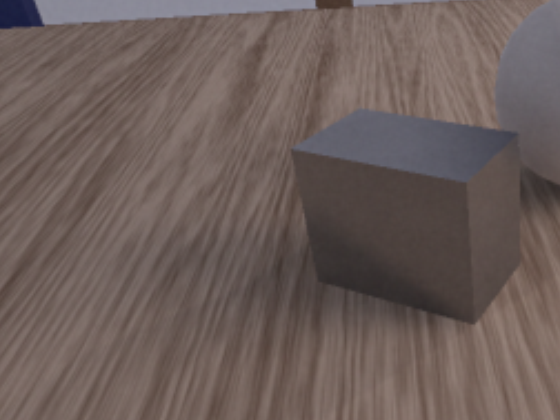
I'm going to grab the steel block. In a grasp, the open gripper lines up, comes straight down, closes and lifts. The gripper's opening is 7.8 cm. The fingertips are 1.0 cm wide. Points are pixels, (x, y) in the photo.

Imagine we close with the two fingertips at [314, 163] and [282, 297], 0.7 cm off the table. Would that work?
No
